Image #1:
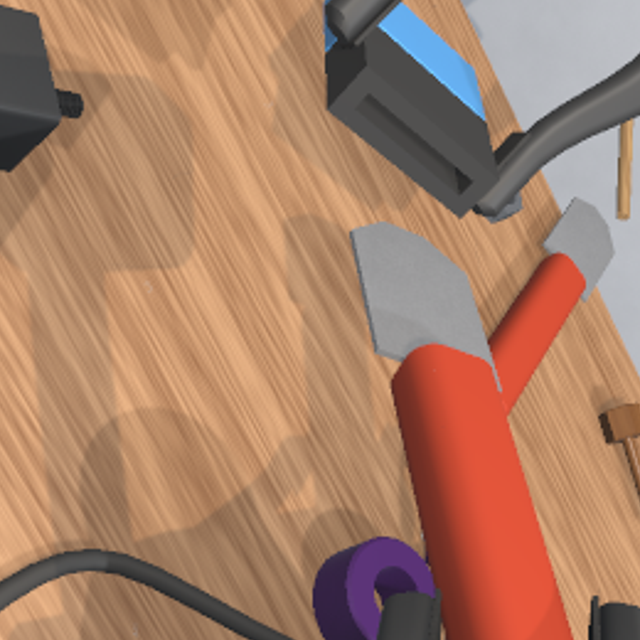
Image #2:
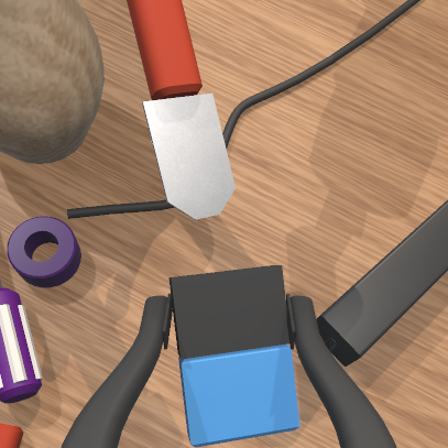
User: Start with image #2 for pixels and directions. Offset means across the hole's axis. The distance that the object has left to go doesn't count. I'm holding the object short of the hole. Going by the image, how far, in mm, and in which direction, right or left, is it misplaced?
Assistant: 4 mm, left
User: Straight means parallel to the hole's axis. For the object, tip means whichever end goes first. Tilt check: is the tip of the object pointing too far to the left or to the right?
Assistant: right
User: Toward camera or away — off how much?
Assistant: 8 mm away from the camera.
